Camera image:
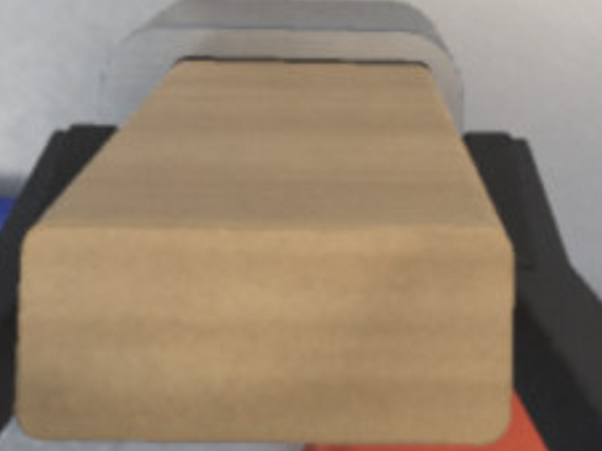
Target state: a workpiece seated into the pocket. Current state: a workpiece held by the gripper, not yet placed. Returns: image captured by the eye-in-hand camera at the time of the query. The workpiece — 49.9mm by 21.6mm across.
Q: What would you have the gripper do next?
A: It's lined up and straight, so guide it straight in.

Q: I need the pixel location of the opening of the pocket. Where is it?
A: [300, 117]

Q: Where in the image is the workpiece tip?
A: [300, 120]

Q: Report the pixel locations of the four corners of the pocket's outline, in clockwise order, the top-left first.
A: [170, 55], [433, 60], [431, 179], [166, 174]

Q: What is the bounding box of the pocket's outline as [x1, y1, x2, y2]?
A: [166, 55, 433, 179]

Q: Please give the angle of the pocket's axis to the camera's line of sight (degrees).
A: 14

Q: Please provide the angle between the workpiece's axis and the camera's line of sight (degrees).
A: 14

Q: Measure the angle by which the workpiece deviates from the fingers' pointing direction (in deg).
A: 27

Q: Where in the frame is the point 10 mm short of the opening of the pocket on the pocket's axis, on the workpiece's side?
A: [298, 130]

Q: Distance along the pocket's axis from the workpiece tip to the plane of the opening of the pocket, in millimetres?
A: Hard to tell from nearly end-on: about 0 to 18 mm. A side view would help.

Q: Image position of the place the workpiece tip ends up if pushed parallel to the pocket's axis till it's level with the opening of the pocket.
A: [301, 117]

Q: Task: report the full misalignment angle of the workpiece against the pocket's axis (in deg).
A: 0
